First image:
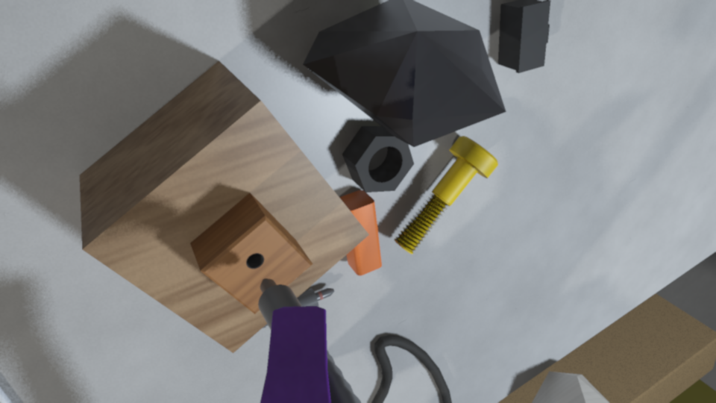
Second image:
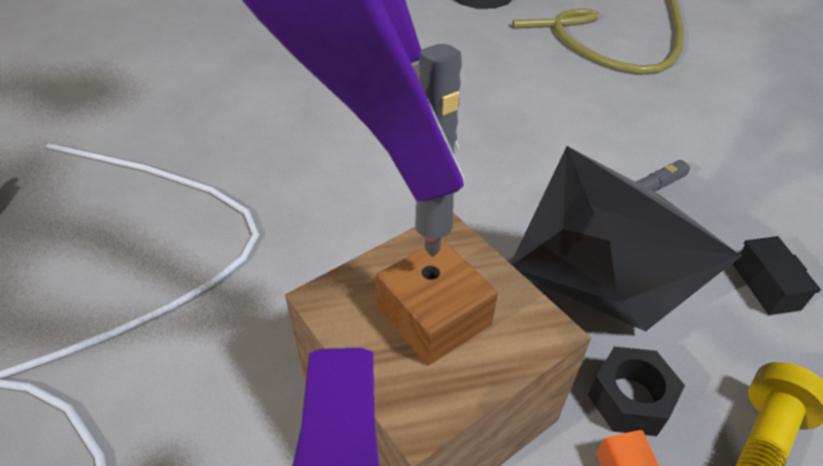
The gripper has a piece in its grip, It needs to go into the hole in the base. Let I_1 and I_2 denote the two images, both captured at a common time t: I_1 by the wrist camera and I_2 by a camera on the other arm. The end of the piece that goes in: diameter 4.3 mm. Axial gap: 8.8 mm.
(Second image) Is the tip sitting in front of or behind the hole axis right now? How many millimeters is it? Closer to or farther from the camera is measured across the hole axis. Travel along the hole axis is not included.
in front, 1.0 mm
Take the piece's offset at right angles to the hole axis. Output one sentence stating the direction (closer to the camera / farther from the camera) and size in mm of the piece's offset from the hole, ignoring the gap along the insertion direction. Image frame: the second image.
The piece is 1.0 mm closer to the camera.
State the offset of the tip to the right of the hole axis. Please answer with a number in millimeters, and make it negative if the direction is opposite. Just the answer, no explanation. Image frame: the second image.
0.2
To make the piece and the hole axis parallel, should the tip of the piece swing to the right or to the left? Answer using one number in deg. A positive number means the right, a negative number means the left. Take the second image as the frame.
-1
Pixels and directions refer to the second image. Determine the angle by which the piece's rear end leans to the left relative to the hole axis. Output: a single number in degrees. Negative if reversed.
1
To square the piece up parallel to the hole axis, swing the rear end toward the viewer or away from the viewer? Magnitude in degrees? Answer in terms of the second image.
toward, 4 deg
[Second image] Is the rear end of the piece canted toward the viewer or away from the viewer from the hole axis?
away
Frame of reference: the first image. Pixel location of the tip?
(264, 281)
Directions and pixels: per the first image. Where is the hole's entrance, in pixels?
(255, 261)
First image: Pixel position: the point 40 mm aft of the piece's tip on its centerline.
(320, 376)
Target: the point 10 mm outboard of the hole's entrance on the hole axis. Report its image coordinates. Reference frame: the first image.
(265, 280)
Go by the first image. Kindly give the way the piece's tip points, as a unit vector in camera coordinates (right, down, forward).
[-0.44, -0.37, 0.82]
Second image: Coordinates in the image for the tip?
(432, 254)
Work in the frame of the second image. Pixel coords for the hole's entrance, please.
(430, 272)
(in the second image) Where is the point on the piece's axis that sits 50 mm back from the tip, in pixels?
(439, 83)
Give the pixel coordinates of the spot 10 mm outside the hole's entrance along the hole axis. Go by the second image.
(432, 248)
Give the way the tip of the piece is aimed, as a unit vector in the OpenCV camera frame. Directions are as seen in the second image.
[-0.01, 0.74, 0.68]
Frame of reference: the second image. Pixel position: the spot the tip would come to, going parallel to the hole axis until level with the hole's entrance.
(431, 275)
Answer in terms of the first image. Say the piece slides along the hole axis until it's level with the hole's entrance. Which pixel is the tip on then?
(255, 264)
